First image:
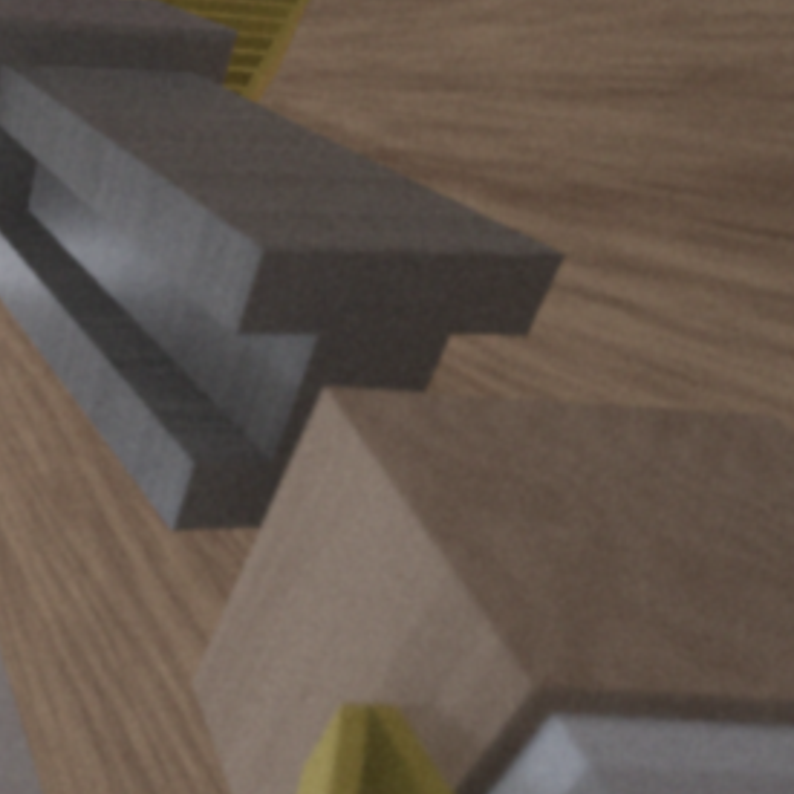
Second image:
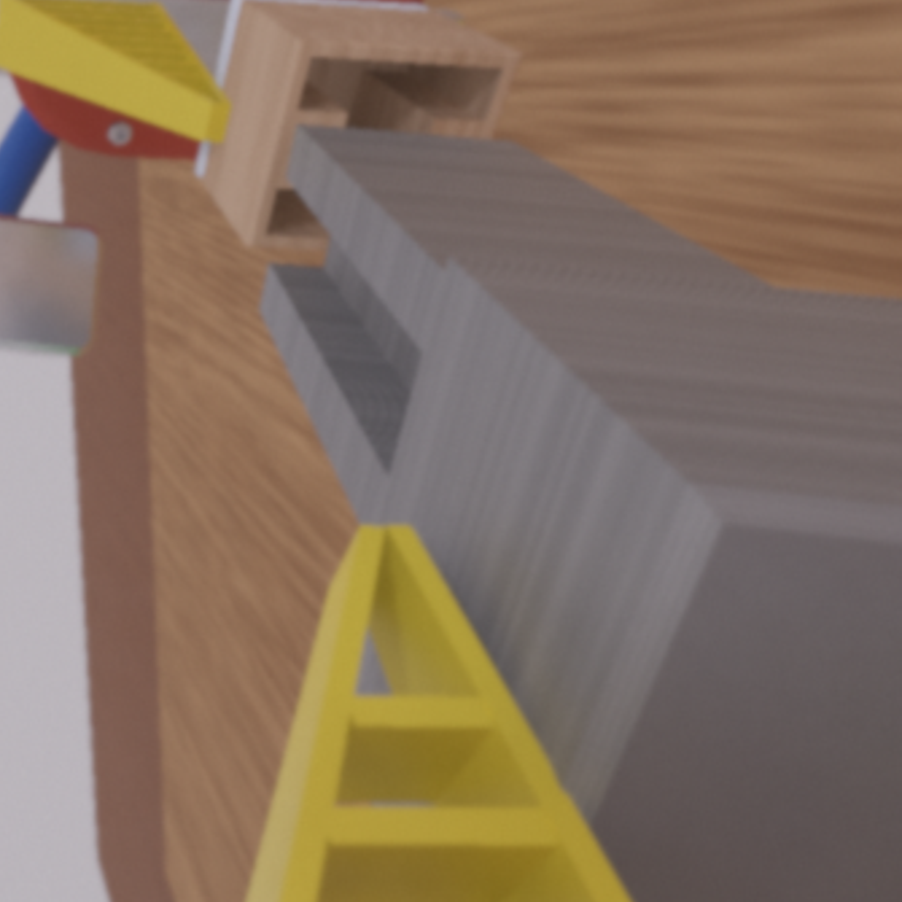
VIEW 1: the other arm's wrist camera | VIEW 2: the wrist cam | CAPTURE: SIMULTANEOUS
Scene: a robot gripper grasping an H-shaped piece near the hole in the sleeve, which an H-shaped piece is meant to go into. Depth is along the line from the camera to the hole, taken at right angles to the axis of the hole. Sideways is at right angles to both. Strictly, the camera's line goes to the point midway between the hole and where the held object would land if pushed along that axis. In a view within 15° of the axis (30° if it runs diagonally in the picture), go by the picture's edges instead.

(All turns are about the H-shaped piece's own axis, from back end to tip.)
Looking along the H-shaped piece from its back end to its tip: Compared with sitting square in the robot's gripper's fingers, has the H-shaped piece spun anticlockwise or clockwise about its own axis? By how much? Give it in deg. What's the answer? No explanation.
0°
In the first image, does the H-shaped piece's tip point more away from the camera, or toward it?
Toward
